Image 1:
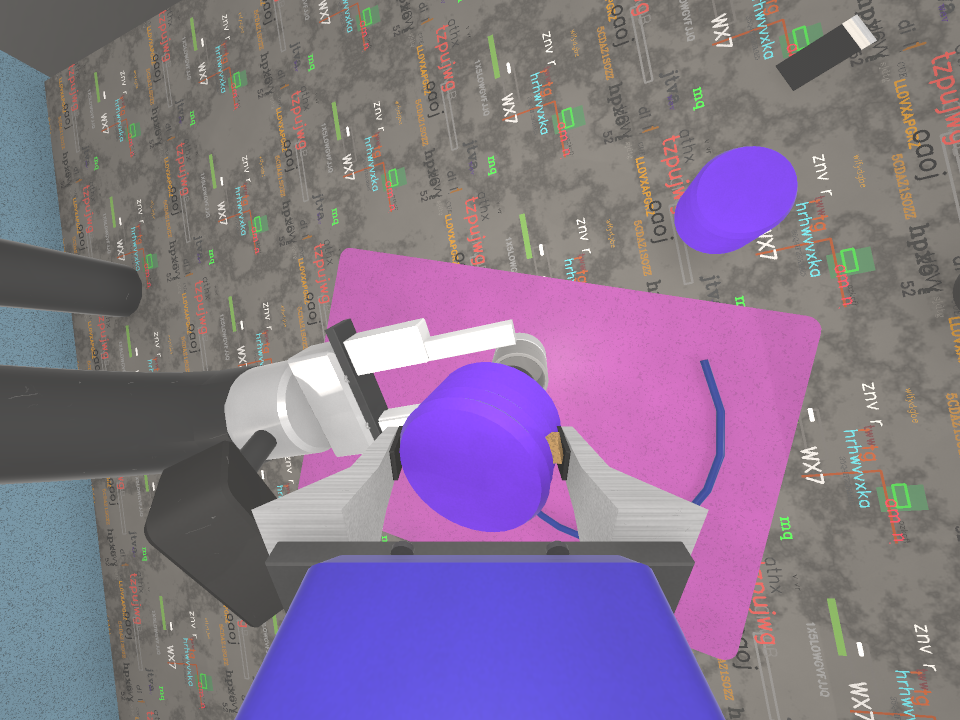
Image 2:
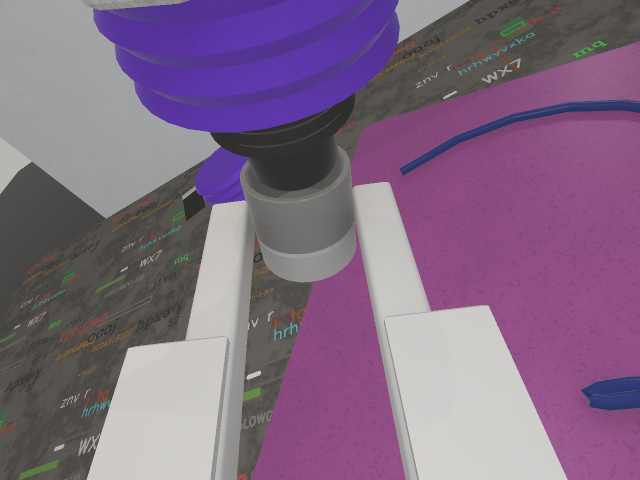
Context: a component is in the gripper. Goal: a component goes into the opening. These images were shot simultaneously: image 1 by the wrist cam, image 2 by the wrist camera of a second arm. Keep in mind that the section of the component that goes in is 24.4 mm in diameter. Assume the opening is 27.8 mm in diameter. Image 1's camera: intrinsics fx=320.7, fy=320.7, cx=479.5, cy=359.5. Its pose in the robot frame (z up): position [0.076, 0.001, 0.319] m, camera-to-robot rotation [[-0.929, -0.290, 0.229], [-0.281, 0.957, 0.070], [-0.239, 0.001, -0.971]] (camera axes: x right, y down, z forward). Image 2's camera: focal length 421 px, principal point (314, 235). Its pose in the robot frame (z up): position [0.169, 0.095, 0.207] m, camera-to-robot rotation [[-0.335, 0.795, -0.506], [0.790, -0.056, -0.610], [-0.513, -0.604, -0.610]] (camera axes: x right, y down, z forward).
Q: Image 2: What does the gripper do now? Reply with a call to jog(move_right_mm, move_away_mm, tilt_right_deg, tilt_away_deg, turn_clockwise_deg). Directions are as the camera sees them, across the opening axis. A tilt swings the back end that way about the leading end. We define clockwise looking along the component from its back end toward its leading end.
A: jog(-0.5, 2.1, 3, 11, 0)
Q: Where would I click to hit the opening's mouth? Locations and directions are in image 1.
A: (517, 380)
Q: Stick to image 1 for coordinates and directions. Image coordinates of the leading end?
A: (513, 385)
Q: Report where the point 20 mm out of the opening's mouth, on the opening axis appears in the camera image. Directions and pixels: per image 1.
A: (516, 400)
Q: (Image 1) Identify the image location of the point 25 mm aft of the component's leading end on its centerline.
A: (500, 410)
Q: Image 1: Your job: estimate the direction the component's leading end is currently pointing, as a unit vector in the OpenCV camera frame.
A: [0.34, -0.38, 0.86]
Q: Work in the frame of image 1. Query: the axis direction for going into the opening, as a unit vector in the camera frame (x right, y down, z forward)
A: [0.15, -0.40, 0.90]
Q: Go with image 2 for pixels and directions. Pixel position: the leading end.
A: (294, 159)
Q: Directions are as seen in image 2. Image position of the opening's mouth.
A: (294, 166)
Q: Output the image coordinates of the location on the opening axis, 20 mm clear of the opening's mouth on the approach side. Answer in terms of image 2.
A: (282, 101)
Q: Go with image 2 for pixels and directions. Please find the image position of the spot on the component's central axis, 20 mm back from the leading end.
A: (278, 99)
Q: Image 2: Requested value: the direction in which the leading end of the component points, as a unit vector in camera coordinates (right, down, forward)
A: [0.15, 0.57, 0.81]
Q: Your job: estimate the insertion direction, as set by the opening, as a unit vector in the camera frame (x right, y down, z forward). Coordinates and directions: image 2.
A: [0.12, 0.72, 0.68]
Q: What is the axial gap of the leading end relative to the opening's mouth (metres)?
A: 0.0037 m
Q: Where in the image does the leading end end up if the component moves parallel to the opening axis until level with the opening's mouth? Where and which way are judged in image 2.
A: (296, 170)
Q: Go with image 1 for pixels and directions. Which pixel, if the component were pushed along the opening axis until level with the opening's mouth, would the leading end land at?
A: (514, 382)
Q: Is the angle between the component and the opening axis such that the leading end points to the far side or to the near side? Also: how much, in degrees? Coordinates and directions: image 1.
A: near side, 1°
